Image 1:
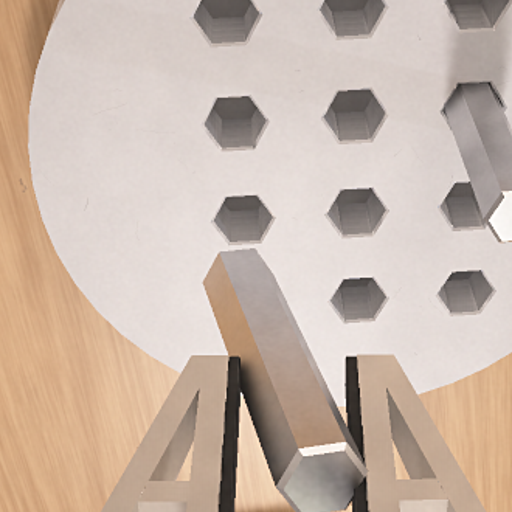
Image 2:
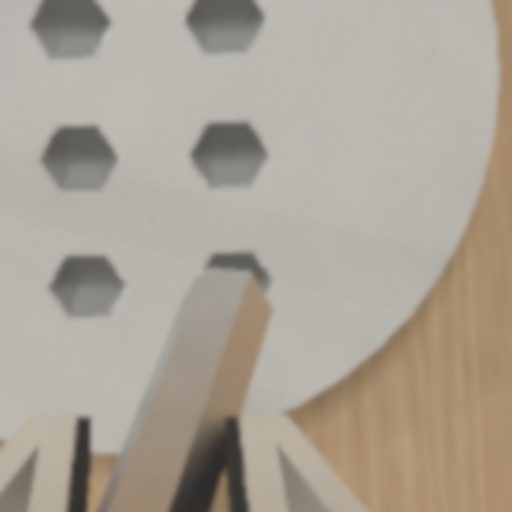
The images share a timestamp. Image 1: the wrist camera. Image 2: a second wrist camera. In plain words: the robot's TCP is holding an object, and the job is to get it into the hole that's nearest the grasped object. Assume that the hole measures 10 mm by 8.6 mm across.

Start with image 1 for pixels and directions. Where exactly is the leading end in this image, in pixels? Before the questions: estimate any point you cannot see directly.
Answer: (237, 276)

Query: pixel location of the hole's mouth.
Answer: (235, 123)

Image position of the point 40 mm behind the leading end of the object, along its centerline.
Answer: (309, 447)

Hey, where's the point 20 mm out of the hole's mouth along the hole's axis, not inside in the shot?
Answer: (236, 183)

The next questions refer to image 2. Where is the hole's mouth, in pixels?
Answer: (229, 156)

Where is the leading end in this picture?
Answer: (228, 301)

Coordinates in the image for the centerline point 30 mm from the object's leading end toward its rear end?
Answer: (164, 480)

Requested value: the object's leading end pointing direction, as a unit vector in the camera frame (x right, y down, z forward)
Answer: [0.22, -0.42, 0.88]

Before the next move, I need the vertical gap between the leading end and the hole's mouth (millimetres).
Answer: 45.0 mm

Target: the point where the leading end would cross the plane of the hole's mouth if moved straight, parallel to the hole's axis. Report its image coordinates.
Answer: (230, 154)

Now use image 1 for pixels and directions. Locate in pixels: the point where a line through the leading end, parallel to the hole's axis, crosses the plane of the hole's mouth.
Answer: (234, 124)

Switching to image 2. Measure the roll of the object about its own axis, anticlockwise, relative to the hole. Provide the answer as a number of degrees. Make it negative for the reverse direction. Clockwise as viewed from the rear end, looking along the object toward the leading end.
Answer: -3

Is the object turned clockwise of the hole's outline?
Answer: Yes.

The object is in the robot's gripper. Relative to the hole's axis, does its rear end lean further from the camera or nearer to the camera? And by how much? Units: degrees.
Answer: Further, 6°

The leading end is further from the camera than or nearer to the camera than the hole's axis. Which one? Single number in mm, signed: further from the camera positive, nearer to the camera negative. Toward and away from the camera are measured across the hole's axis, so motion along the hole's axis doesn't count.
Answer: -0.2

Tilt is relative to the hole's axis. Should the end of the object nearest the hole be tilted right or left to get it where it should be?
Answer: left

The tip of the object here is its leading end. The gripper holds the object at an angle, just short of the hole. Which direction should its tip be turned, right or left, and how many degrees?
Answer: Left, 10 degrees
